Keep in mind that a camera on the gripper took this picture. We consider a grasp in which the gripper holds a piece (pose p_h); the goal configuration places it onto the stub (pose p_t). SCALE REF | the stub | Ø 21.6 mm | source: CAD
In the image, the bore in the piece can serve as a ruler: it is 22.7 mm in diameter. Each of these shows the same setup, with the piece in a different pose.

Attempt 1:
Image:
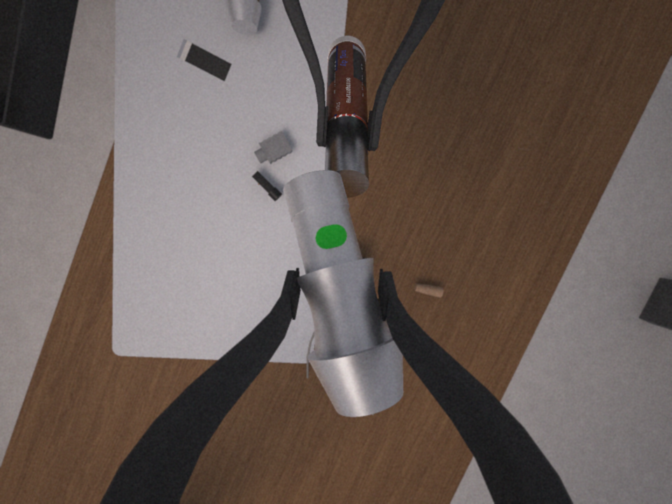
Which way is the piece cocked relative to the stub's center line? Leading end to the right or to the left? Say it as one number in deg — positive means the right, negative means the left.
-16.2
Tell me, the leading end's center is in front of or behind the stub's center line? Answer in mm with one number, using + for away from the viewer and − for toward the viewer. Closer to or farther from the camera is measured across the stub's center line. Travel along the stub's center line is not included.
-8.1
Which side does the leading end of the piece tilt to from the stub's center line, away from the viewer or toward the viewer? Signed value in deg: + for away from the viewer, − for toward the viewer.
-16.3
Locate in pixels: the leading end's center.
(312, 183)
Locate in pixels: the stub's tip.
(346, 184)
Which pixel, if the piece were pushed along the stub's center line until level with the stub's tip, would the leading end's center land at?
(313, 172)
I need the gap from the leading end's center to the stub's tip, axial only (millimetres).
6.4

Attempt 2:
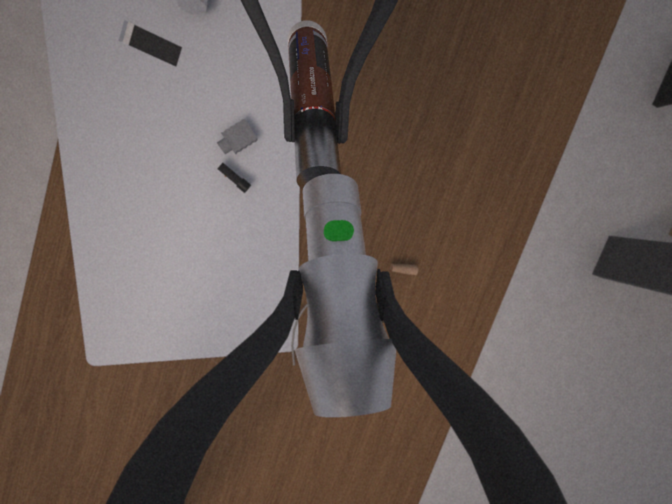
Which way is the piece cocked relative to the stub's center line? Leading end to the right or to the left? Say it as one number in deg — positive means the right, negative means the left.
0.0
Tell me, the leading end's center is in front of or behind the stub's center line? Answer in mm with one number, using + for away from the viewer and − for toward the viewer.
2.1
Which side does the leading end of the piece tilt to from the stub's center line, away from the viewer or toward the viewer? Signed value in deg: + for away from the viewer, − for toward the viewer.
0.0
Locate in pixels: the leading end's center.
(330, 190)
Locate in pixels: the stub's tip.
(319, 180)
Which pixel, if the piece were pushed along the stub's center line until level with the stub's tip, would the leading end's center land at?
(329, 181)
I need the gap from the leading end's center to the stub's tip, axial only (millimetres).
4.6

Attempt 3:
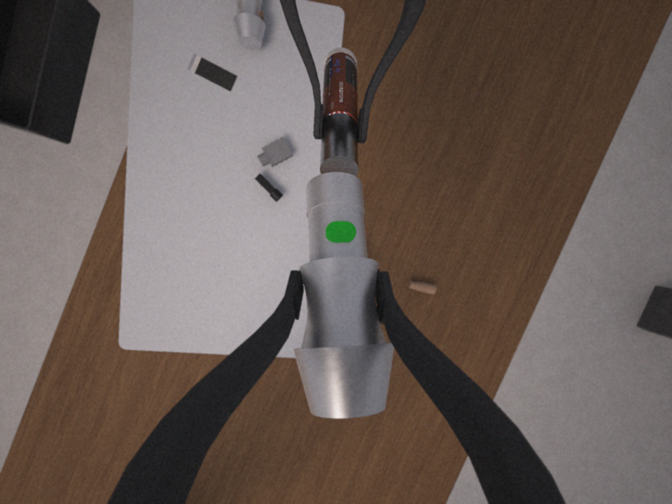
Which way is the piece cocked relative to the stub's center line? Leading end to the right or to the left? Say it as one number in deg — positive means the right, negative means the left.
-4.3
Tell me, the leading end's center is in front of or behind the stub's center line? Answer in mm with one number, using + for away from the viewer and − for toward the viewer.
-16.7
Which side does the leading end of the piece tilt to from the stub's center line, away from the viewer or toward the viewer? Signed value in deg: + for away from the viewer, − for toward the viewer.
-9.6
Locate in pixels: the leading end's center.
(334, 187)
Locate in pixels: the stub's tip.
(339, 170)
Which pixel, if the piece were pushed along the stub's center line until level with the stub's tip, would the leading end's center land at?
(334, 147)
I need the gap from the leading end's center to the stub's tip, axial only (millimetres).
25.4
